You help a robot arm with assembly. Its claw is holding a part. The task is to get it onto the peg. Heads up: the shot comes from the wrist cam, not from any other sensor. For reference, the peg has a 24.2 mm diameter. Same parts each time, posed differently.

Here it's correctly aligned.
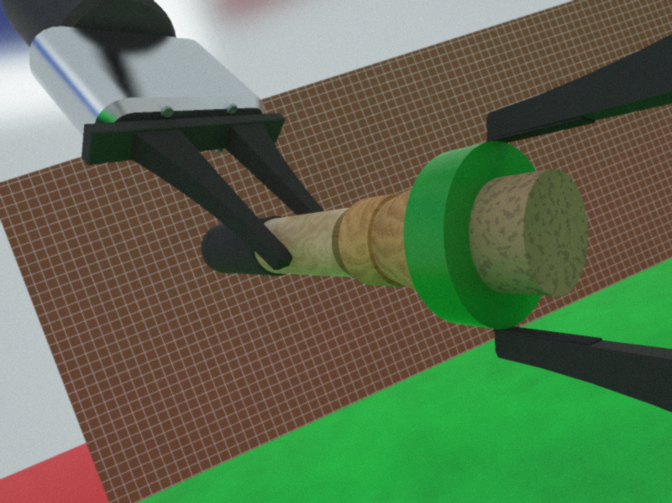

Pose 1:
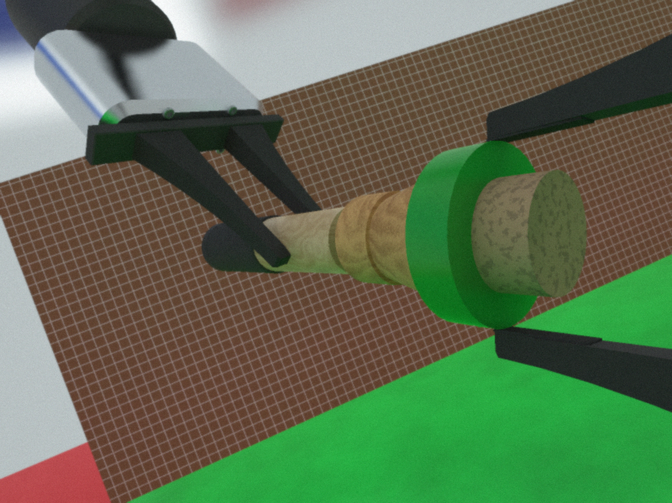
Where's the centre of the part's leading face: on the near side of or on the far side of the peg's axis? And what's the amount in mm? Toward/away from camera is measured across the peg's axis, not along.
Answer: 4 mm to the near side
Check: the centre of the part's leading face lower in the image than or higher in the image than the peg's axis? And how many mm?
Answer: 0 mm
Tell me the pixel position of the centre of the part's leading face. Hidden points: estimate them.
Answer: (368, 238)

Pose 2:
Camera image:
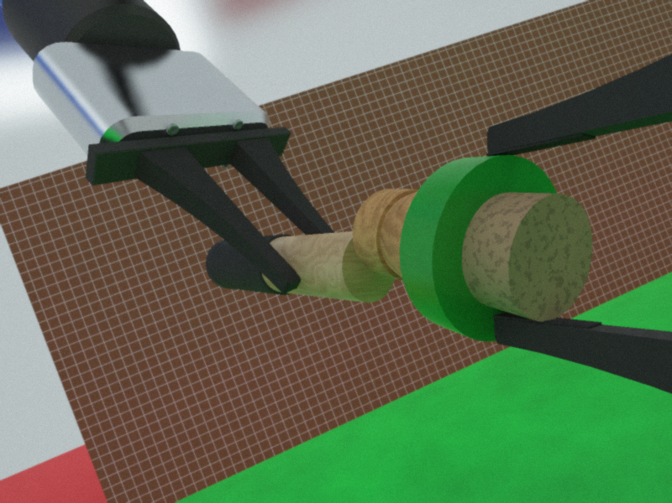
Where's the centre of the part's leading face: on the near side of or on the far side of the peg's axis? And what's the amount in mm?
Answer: 6 mm to the far side
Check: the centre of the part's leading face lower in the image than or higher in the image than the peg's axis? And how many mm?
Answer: 11 mm higher
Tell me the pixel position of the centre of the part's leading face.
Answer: (388, 231)
